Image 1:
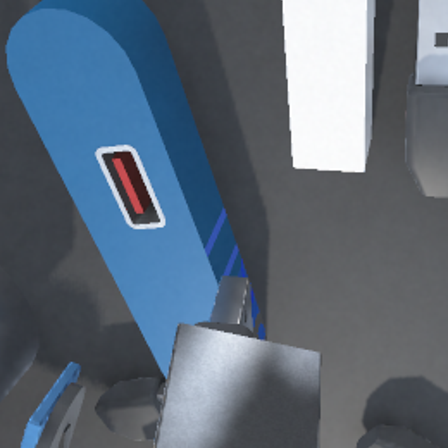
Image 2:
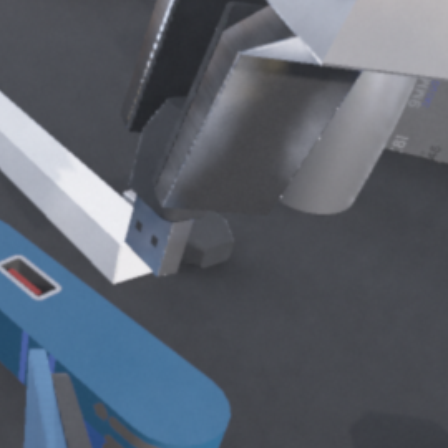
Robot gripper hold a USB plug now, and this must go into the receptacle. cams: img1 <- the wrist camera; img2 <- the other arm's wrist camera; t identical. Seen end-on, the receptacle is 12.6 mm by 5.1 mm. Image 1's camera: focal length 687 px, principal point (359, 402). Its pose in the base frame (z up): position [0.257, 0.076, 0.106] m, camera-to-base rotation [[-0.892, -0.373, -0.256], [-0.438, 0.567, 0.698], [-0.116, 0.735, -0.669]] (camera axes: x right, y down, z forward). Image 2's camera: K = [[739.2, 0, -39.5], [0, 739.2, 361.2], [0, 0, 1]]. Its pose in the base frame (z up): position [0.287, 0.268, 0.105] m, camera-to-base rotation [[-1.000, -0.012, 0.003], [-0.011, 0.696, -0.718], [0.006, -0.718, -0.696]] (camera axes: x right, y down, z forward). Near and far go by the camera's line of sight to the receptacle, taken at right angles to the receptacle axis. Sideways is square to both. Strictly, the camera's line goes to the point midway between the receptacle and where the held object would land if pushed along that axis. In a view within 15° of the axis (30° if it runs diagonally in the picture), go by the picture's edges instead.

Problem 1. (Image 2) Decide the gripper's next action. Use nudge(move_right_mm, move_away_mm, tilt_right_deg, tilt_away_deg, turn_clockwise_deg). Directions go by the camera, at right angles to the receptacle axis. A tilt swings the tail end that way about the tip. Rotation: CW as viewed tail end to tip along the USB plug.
nudge(-22.6, 1.0, -4, -3, -14)
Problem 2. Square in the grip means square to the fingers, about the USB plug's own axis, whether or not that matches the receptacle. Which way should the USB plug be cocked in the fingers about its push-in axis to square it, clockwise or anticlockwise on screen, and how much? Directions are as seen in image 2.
clockwise, 15.2°
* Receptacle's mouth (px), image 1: (132, 189)
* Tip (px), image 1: (237, 305)
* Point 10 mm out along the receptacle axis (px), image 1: (109, 224)
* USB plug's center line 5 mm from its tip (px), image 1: (232, 325)
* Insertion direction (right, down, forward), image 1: [0.12, -0.73, 0.67]
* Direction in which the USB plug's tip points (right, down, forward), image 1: [0.03, -0.74, 0.68]
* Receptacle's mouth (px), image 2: (28, 276)
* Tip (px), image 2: (149, 257)
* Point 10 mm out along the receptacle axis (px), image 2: (31, 235)
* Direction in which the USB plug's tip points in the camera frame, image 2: [-0.08, 0.74, 0.66]
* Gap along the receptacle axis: 9.0 mm
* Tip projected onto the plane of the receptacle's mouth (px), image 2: (140, 295)
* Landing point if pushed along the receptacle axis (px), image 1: (250, 271)
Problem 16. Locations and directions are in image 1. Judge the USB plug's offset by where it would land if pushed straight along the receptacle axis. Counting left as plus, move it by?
22.3 mm
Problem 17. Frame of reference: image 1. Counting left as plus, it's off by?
-22.3 mm
